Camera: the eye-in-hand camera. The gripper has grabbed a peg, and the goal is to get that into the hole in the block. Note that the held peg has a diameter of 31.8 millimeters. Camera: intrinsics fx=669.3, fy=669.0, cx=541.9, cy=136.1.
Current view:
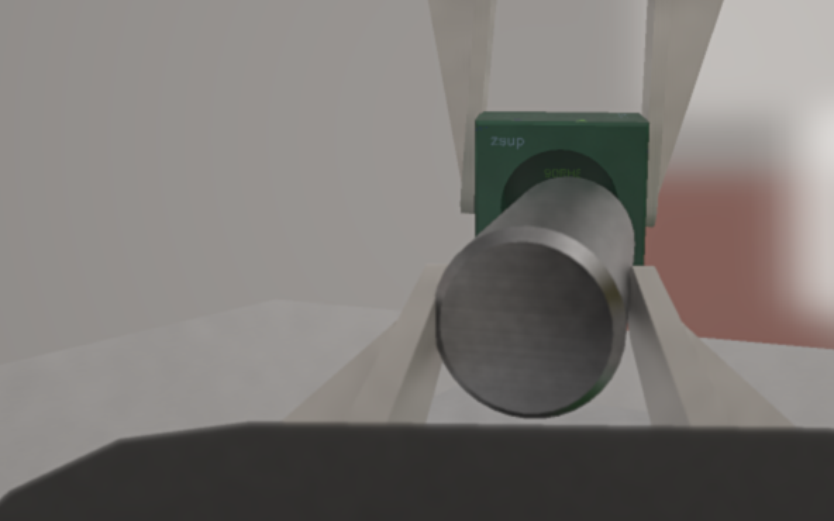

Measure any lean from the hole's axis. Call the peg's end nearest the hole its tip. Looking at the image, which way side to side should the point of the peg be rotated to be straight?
Left
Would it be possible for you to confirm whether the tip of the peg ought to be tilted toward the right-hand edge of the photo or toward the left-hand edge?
It ought to be tilted toward the left-hand edge.
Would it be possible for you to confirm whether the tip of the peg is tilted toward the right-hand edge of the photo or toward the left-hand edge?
It is tilted toward the right-hand edge.
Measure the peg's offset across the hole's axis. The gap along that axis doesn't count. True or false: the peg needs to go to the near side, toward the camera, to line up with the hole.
True
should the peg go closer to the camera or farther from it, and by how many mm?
closer to the camera, 1.9 mm
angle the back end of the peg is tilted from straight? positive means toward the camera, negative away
+6°
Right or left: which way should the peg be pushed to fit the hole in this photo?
It should be pushed to the left.
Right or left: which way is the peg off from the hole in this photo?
It's off to the right.
